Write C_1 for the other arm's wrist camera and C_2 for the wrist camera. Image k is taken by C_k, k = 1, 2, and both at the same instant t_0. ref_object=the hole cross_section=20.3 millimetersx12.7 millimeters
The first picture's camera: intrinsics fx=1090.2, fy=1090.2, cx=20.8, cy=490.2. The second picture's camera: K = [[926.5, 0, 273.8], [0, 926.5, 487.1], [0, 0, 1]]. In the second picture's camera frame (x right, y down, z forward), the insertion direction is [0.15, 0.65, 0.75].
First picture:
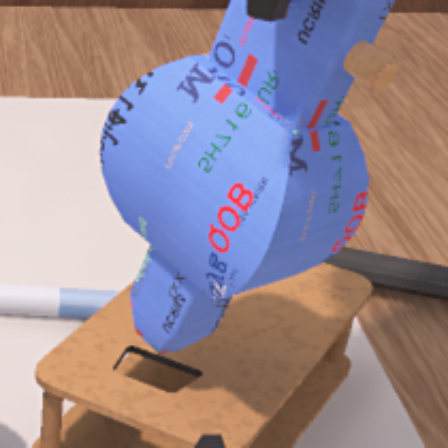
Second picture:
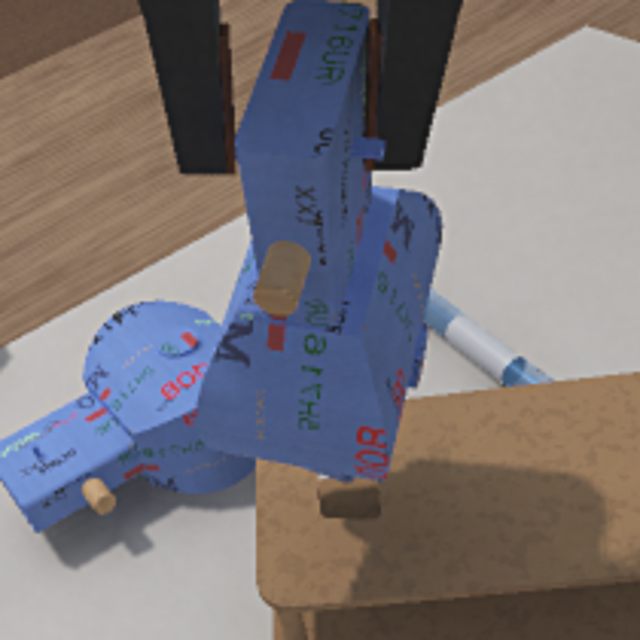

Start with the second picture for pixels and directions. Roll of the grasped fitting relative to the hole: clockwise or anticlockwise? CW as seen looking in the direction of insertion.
Clockwise
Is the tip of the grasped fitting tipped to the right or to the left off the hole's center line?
Left
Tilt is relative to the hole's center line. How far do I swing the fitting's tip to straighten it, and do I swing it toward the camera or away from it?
14°, toward the camera
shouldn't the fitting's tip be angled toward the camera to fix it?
yes
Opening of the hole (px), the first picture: (154, 369)
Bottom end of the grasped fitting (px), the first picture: (156, 338)
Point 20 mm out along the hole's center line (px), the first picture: (165, 296)
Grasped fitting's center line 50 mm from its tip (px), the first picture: (243, 146)
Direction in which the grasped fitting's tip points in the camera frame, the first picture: [-0.26, 0.67, 0.70]
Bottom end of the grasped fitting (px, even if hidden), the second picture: (335, 455)
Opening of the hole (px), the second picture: (347, 484)
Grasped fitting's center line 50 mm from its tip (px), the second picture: (323, 303)
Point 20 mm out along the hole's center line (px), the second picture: (339, 419)
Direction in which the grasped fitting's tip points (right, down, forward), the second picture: [0.10, 0.45, 0.89]
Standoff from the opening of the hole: 9.7 mm
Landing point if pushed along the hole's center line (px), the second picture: (339, 486)
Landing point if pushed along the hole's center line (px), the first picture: (151, 373)
